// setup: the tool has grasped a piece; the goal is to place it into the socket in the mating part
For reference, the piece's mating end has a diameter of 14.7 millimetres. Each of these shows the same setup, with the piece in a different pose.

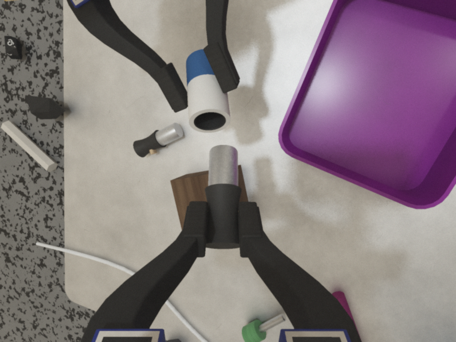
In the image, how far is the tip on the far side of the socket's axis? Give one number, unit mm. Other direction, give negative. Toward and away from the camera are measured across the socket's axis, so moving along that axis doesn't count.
+1.5

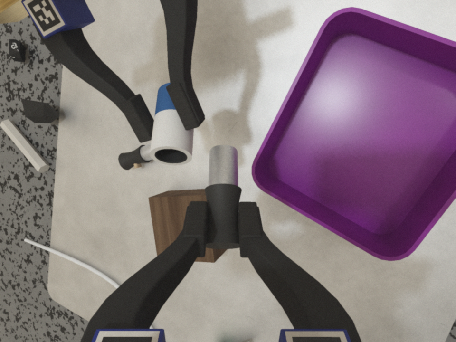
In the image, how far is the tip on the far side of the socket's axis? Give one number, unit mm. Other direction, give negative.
-9.7

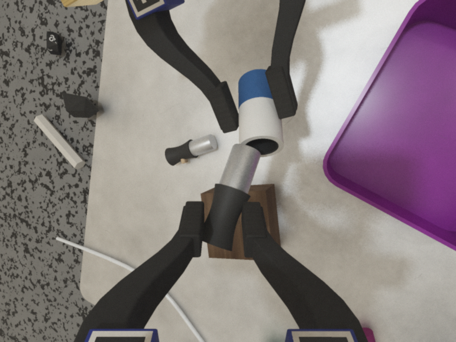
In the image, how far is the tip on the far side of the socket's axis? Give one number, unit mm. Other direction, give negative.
-3.2
